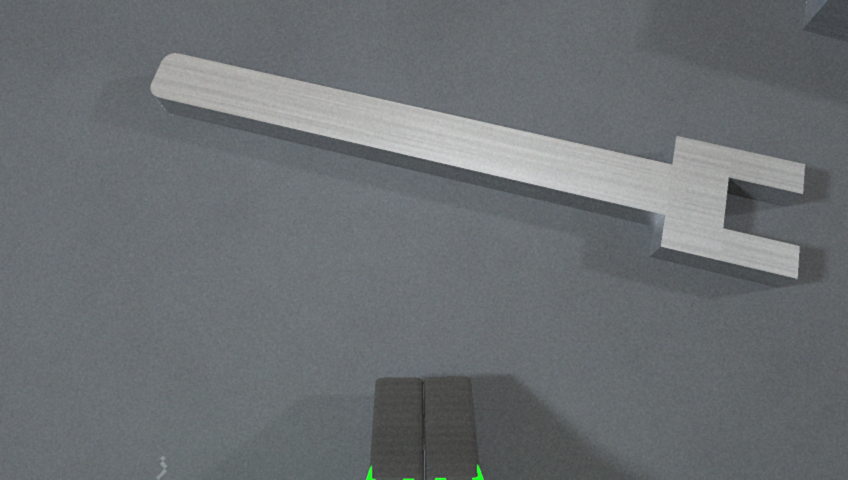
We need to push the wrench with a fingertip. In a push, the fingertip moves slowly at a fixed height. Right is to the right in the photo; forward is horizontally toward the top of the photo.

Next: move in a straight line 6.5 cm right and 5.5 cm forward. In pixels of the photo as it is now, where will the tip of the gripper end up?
[690, 158]

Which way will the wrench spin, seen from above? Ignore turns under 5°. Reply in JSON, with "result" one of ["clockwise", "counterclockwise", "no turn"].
{"result": "counterclockwise"}

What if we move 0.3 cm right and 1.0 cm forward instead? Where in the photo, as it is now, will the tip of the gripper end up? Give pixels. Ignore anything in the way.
[435, 343]

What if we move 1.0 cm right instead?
[470, 390]

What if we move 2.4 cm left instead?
[313, 390]

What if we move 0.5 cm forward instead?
[423, 365]

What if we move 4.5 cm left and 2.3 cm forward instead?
[223, 286]
